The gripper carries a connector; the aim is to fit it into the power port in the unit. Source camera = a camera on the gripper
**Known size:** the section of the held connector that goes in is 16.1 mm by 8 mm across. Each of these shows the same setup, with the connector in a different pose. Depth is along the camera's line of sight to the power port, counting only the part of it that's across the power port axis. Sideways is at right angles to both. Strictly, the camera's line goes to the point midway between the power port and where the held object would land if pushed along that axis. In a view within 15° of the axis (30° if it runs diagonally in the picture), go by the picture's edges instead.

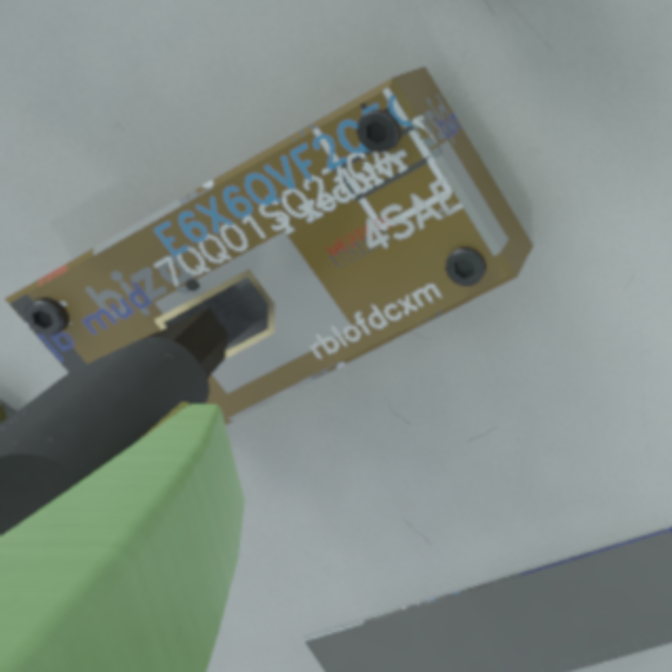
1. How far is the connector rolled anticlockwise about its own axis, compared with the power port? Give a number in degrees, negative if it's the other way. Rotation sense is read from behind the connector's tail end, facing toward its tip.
-4

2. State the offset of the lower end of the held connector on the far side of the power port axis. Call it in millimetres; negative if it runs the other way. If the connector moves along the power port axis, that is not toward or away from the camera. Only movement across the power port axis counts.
3.5

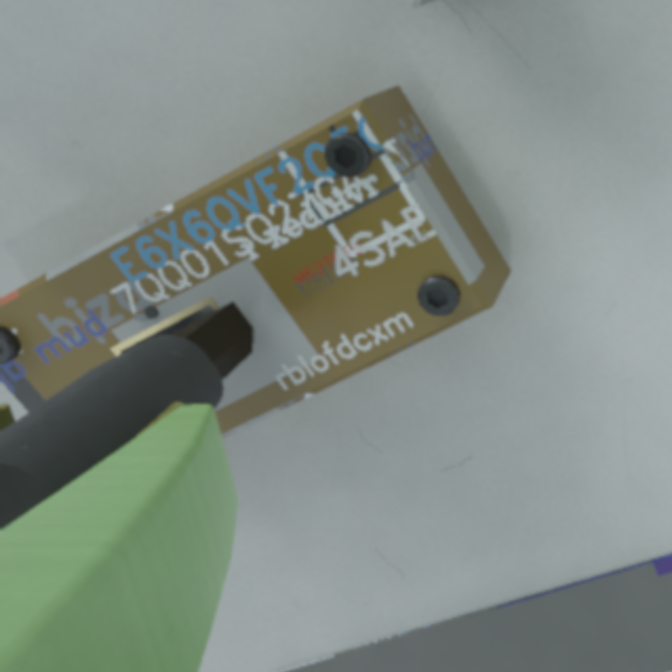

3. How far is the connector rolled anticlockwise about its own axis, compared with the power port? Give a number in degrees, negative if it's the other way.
0

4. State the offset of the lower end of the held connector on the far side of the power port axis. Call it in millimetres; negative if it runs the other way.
-3.8

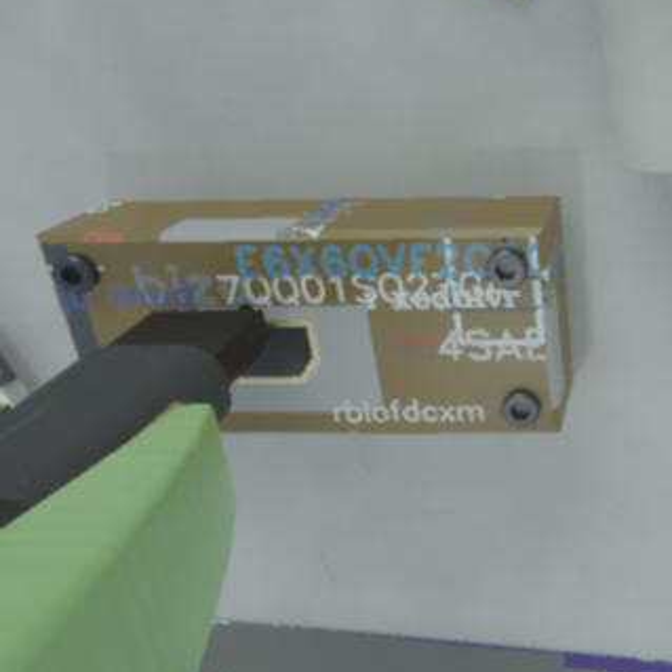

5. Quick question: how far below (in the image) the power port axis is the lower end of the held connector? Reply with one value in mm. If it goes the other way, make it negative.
-6.0

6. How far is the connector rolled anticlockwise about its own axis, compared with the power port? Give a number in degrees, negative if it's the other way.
0

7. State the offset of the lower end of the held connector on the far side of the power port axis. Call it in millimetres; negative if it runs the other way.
1.5

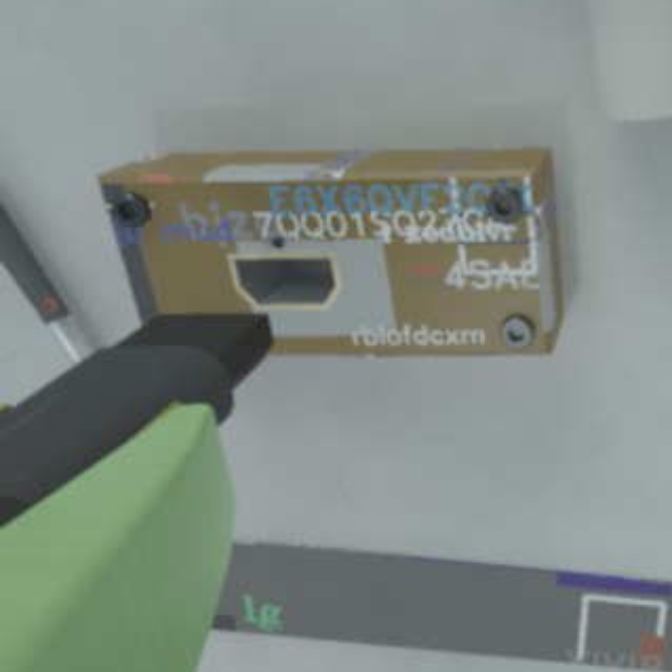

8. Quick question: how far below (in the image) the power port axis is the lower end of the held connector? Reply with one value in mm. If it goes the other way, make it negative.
0.0

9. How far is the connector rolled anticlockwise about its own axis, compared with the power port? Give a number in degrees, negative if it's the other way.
0

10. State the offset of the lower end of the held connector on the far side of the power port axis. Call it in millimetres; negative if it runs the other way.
0.0

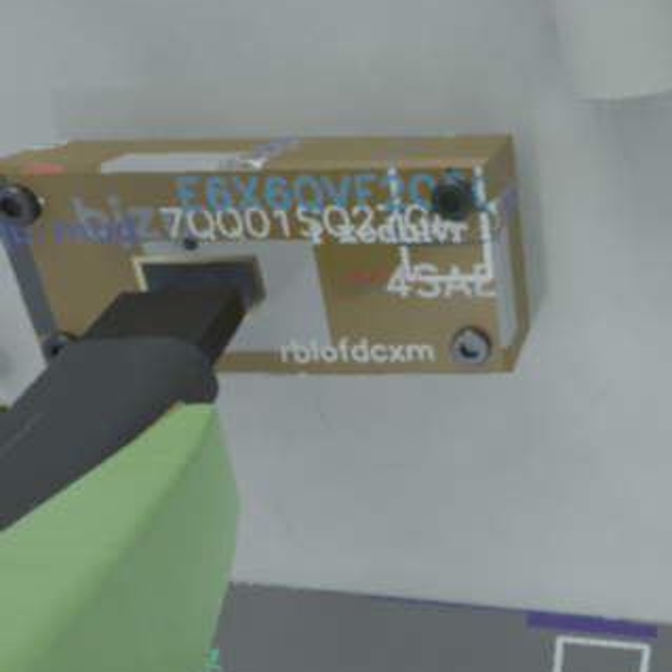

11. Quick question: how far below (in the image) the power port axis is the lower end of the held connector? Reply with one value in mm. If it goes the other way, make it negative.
1.4

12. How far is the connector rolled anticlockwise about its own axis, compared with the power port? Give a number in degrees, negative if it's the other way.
0

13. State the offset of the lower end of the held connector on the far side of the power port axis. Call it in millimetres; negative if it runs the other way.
1.2

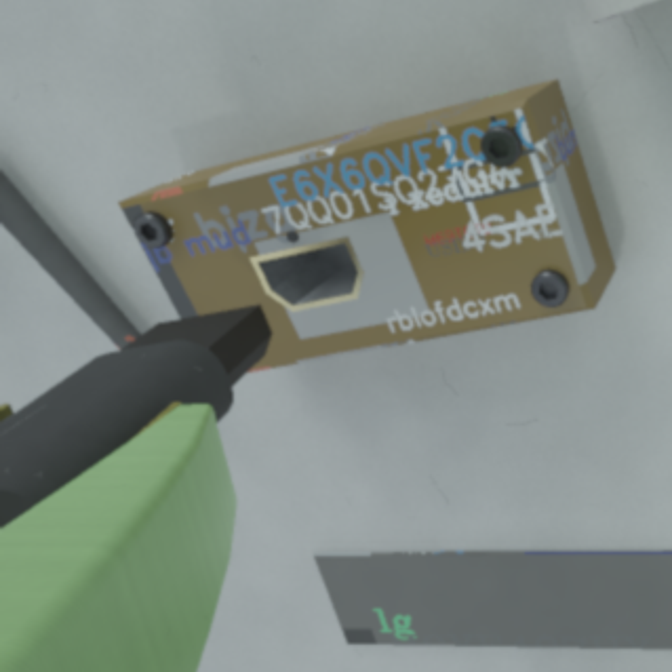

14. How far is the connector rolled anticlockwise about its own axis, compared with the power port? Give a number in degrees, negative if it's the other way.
-4

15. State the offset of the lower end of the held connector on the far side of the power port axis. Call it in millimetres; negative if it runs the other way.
6.5

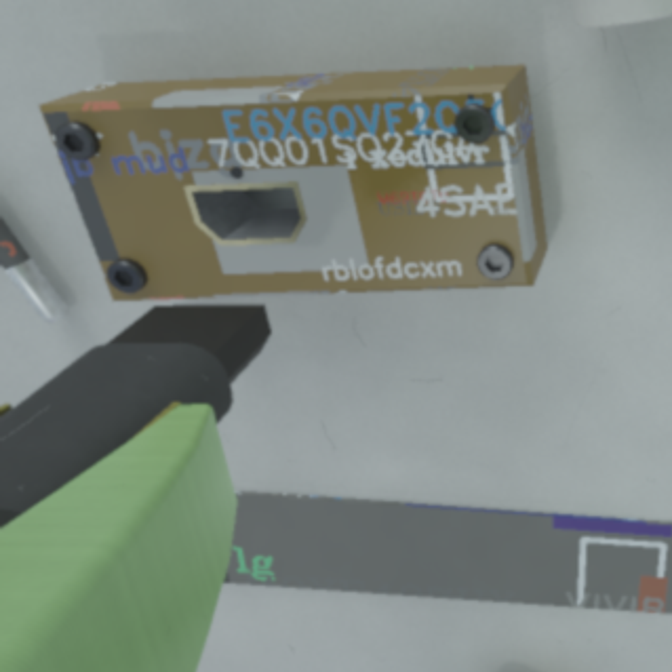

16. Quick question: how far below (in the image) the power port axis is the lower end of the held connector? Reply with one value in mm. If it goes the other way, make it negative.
9.8

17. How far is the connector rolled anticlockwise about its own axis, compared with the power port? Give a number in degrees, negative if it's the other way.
-2

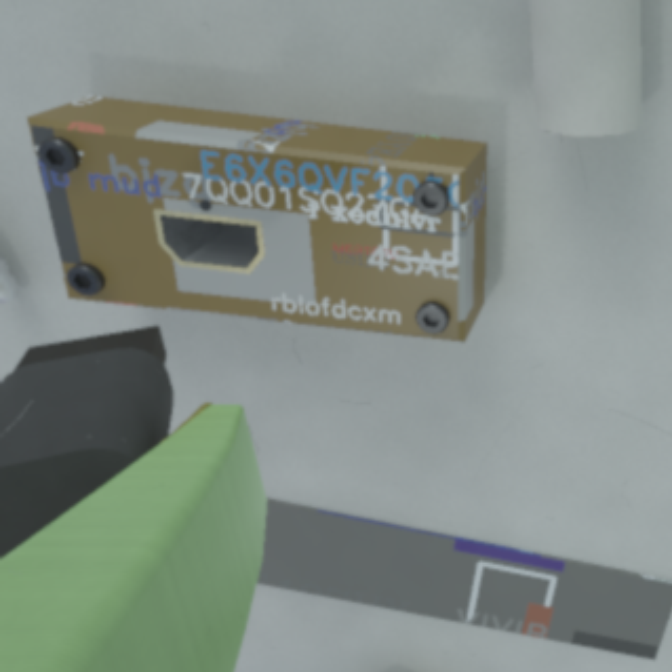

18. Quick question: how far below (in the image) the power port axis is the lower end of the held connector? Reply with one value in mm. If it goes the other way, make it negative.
4.3

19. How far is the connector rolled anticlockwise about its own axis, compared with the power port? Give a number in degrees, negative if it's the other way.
8

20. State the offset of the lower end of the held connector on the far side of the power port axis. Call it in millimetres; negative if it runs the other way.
4.1
